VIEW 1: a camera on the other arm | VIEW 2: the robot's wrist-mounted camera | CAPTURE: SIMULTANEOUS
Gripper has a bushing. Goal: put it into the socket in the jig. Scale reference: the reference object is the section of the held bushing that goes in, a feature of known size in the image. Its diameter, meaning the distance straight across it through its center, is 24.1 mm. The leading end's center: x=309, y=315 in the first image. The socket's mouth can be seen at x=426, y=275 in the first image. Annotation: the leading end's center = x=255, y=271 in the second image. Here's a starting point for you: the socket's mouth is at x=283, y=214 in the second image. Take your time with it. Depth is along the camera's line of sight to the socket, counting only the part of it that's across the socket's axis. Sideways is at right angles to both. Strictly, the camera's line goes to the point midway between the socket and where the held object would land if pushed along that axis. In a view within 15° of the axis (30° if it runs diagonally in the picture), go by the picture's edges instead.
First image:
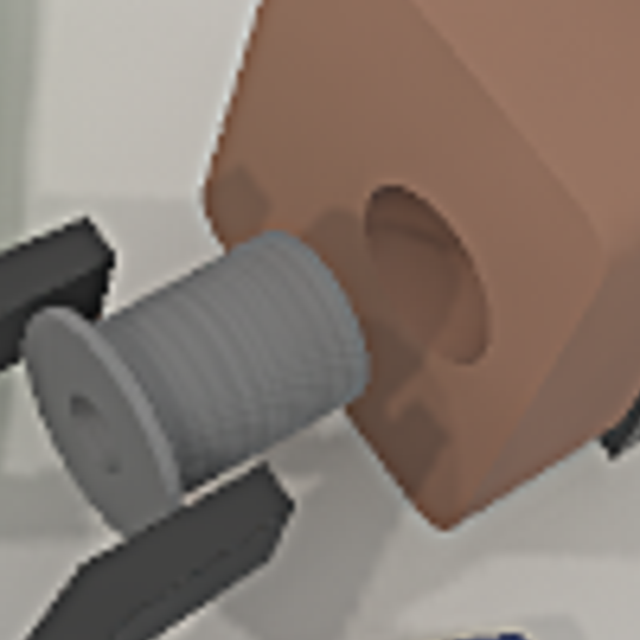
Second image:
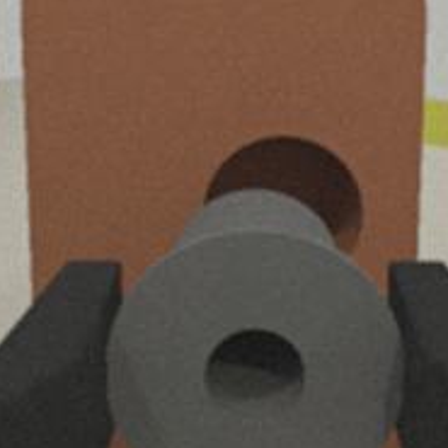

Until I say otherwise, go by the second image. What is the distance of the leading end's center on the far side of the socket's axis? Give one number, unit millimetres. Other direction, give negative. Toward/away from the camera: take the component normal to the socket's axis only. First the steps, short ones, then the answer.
The second image: leading end at x=255, y=271, socket at x=283, y=214
The first image: leading end at x=309, y=315, socket at x=426, y=275
Let g be the gap along the axis, d the offset away from the second image's camera, and s the offset to the right in the second image
s ≈ -4.6 mm
In the second image it looks 7.6 mm out along the axis: 0.29 g + 0.96 d + 0.05 s = 7.6
In the first image it looks 15.2 mm out along the axis: 0.89 g + 0.42 d - 0.16 s = 15.2
Solving: g = 14.5 mm, d = 3.8 mm
Answer: 3.8

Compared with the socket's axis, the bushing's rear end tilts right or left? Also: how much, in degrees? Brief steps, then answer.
Leading end at x=255, y=271
30 mm back along its center line: x=255, y=366
If it were straight, that would be at x=255, y=366
The difference has a component of 0.0 px right
At about 9.08 px/mm, that's 0.0 / 9.08 = 0.0 mm
Its rear end leans asin(0.0 / 30) = 0° that way
Answer: 0°

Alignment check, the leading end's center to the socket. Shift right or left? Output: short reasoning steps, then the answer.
Leading end at x=255, y=271, socket at x=283, y=214
Gap along the axis ≈ 14.3 mm
Pushed straight in, it lands at x=255, y=239
Its miss has a component of 29.2 px left
Scale that way ≈ 6.33 px/mm
Offset = 29.2 / 6.33 = 4.6 mm
Answer: Right
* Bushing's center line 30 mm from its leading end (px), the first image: x=110, y=425
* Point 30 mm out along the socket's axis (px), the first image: x=233, y=385
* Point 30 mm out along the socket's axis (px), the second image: x=290, y=283
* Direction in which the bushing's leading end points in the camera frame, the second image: [0.00, -0.17, 0.98]
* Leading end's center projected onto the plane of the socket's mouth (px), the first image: x=398, y=265
